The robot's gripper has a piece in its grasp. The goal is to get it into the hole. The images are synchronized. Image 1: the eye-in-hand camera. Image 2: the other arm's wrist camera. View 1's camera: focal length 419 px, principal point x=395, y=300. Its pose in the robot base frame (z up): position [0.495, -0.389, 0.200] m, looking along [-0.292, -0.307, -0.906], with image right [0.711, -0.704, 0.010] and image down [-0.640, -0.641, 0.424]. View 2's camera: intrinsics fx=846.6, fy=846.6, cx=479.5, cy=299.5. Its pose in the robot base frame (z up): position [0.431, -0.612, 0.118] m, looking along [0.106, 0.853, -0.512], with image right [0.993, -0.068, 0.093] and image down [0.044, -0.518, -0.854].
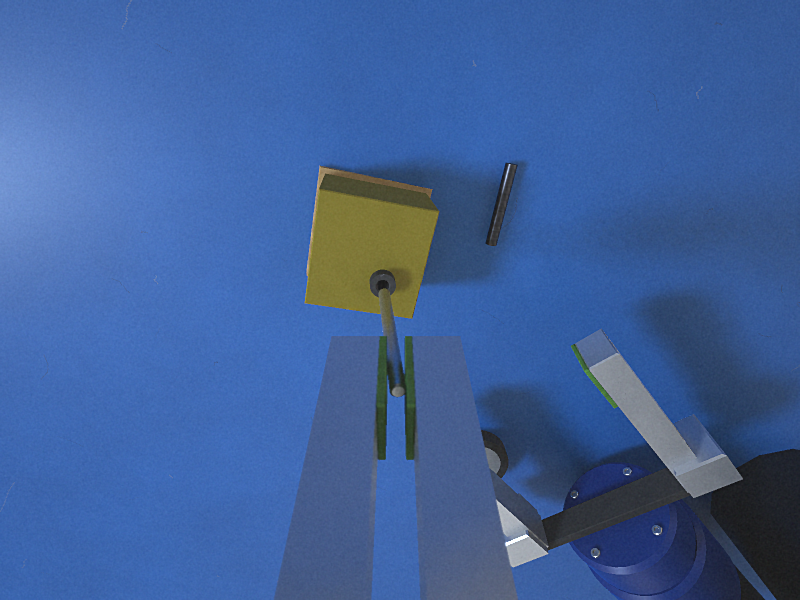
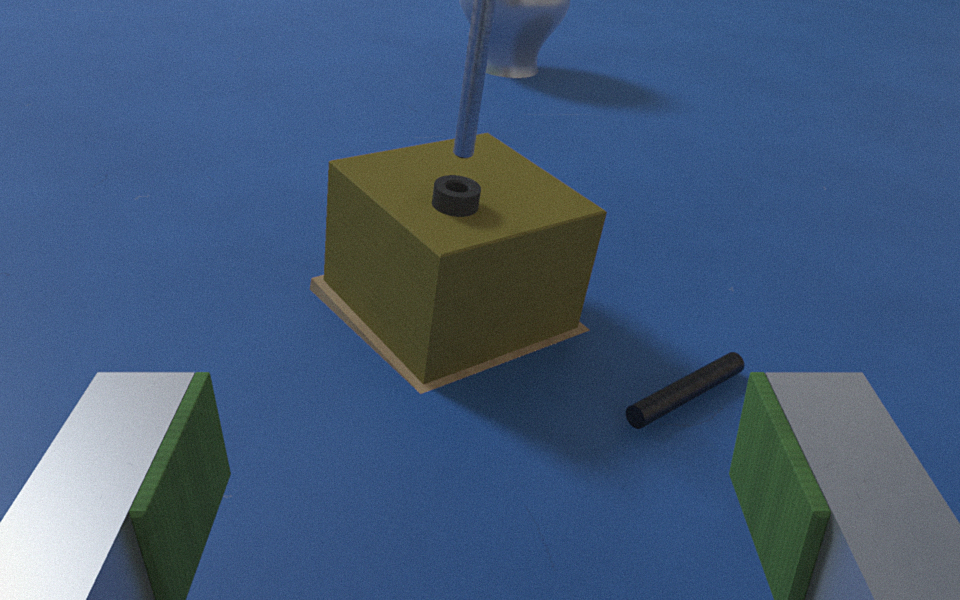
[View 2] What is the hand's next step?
It's lined up and straight, so push it straight in.
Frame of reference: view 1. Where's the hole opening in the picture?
x=382, y=286
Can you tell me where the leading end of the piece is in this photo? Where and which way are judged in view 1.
x=384, y=293
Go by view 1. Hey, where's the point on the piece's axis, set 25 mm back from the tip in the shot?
x=388, y=323
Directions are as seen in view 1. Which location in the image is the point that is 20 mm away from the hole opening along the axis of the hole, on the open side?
x=386, y=308
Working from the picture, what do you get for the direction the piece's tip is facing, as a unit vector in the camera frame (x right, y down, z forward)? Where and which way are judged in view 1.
[-0.09, -0.44, 0.90]
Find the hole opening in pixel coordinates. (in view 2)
x=457, y=186
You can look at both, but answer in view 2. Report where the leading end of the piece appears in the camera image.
x=463, y=155
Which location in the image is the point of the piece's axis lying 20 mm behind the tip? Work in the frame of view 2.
x=475, y=67
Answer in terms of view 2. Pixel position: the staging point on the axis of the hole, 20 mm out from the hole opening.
x=469, y=102
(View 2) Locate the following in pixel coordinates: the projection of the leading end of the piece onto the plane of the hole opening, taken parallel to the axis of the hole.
x=458, y=185
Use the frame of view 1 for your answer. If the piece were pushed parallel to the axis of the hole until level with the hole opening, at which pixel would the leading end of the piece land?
x=383, y=285
